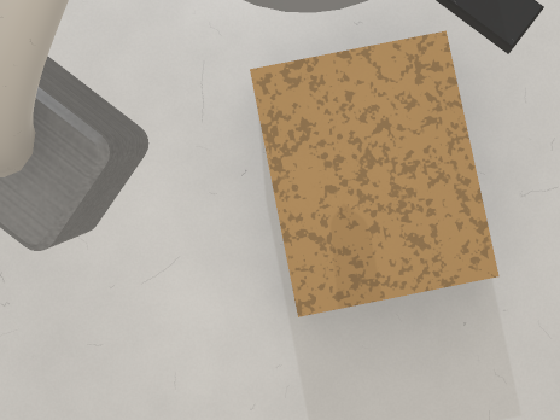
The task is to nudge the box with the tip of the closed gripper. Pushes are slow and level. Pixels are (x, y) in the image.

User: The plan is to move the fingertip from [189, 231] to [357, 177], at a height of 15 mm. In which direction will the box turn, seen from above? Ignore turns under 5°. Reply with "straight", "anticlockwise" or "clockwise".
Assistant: straight
